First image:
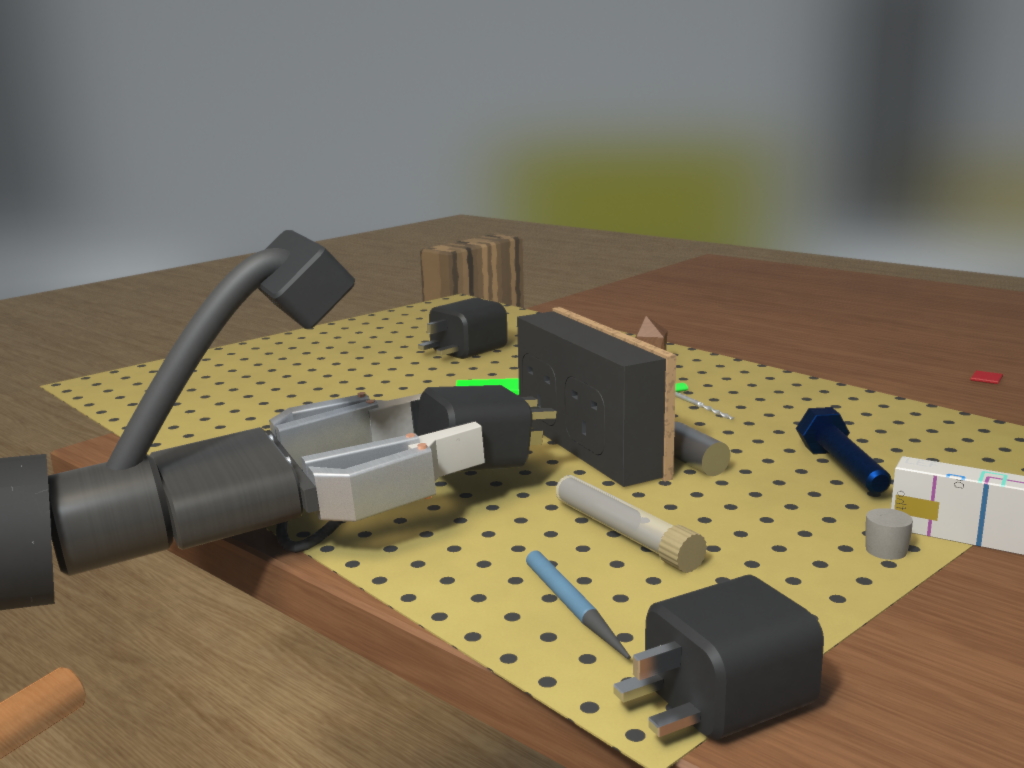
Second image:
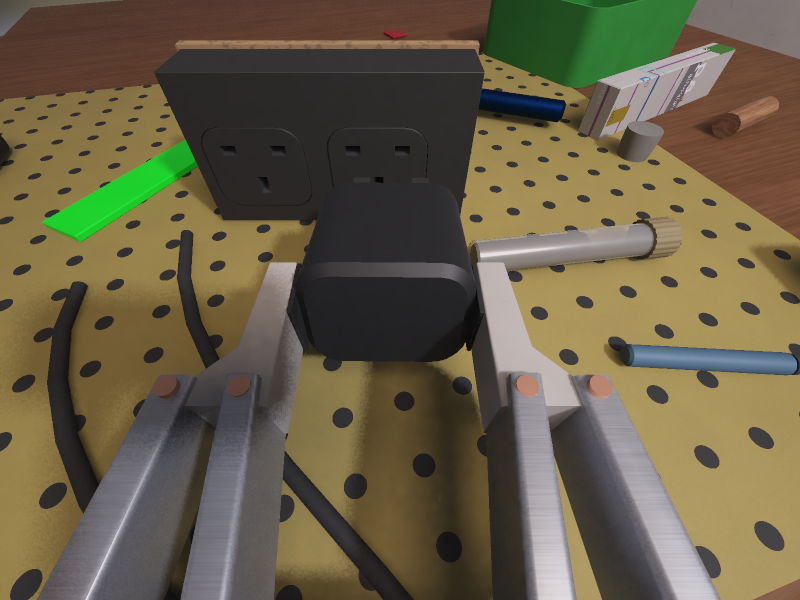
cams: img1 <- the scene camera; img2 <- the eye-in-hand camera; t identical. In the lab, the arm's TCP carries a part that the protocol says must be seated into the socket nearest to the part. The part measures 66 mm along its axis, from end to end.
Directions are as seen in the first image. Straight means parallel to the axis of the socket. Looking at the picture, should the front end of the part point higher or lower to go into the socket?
higher
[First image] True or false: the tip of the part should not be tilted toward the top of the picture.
False
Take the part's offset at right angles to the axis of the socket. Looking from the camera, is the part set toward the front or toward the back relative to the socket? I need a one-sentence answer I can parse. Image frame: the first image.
It is set toward the front.
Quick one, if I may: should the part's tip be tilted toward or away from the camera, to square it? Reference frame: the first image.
Toward
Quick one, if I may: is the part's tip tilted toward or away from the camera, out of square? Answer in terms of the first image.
Away
